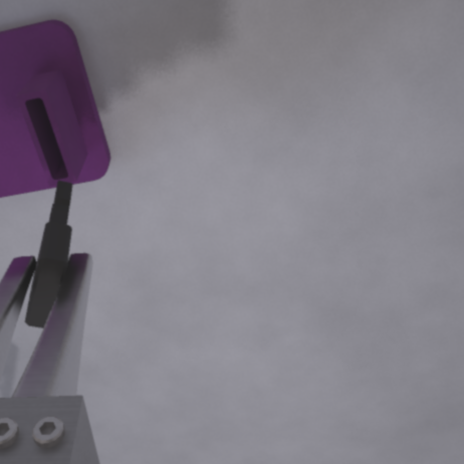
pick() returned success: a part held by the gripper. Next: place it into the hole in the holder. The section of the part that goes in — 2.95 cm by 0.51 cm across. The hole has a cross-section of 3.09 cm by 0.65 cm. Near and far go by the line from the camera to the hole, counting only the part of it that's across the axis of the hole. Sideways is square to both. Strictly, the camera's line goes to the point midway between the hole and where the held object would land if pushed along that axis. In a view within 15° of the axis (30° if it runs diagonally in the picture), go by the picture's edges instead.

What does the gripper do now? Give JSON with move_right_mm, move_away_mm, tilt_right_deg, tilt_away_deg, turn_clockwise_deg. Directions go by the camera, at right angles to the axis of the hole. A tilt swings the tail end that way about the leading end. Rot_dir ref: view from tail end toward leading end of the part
{"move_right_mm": -13.9, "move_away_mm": -13.3, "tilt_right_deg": -10, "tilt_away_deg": -10, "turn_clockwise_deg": -30}

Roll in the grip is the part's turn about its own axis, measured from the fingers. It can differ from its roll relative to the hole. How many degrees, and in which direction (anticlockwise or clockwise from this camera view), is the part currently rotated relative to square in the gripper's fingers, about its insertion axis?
23°, clockwise

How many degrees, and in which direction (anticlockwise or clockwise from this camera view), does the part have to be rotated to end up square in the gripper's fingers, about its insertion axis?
23°, anticlockwise

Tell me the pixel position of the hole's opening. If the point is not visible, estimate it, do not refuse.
[47, 140]

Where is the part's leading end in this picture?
[58, 209]

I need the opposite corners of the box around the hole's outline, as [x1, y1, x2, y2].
[23, 97, 69, 180]

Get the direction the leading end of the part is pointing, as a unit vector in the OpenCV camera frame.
[-0.01, -0.71, 0.71]

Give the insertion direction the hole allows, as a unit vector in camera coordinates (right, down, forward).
[0.07, -0.53, 0.85]

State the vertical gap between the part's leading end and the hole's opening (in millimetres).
16.7 mm

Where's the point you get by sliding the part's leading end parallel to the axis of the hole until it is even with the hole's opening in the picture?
[68, 187]
